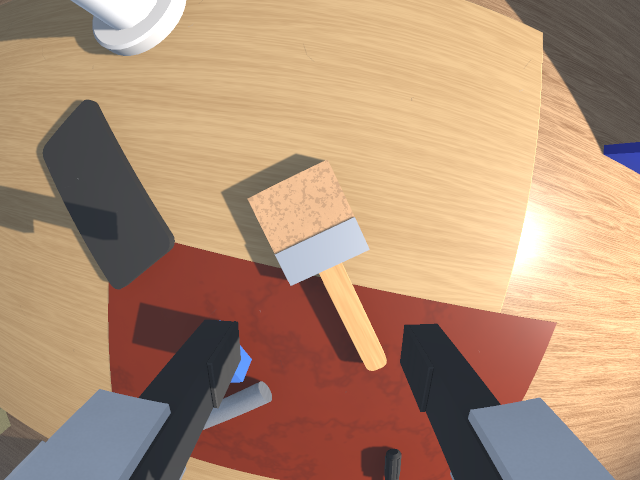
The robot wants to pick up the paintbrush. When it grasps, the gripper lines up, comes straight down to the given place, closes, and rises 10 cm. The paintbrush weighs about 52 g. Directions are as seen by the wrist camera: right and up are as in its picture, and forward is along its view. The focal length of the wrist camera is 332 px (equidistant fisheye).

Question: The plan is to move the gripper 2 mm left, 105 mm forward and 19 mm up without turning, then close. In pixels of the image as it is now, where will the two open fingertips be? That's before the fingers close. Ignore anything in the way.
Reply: [268, 275] and [366, 277]

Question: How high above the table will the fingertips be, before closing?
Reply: 8 mm

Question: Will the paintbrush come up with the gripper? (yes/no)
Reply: yes
